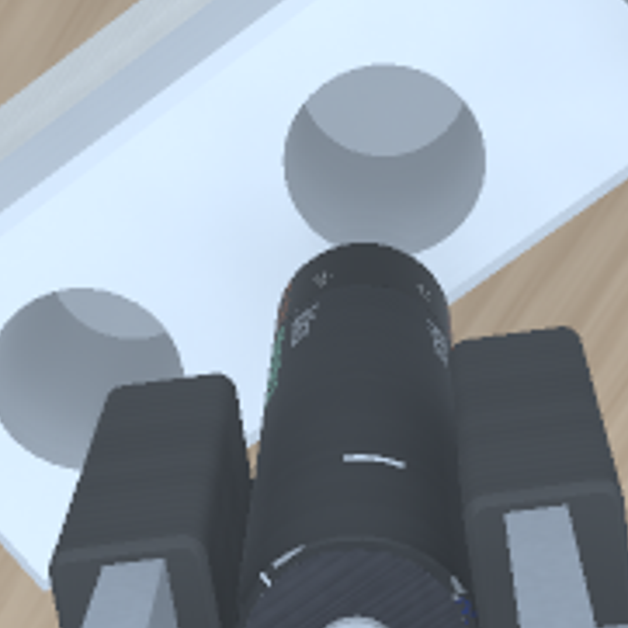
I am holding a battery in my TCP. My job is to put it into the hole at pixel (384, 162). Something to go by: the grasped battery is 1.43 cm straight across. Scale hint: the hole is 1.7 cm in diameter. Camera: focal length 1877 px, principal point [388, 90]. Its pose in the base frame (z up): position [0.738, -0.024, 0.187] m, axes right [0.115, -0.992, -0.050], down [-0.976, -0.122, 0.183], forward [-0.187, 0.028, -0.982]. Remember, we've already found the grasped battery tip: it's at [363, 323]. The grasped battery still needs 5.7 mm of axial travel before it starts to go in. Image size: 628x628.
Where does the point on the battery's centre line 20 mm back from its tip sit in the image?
[361, 426]
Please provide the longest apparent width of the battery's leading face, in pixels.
173
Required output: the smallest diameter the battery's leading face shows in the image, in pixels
161
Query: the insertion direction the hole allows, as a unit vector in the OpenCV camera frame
[0.00, -0.25, 0.97]
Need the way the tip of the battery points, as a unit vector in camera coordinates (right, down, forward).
[0.00, -0.25, 0.97]
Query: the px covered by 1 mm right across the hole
12.0
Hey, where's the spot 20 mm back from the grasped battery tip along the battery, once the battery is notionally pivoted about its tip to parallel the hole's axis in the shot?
[361, 426]
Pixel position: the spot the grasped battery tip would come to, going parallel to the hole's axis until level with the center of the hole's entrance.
[364, 298]
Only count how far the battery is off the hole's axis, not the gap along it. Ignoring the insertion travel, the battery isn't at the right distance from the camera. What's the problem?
It's too far from the camera.
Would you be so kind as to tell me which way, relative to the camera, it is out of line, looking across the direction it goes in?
Away from the camera
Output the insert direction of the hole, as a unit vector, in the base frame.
[0.07, 0.06, -1.00]
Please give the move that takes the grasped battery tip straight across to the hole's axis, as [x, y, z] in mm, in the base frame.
[12.1, -0.4, 0.8]
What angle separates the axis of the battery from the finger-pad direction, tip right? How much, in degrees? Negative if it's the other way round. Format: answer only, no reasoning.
0.0
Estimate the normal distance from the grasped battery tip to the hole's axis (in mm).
12.2
